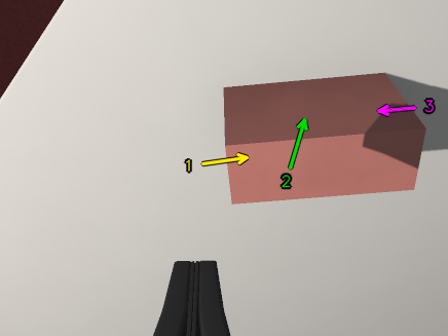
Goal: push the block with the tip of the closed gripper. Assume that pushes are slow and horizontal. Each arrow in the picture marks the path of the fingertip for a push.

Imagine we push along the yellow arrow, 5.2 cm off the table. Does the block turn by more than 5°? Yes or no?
No
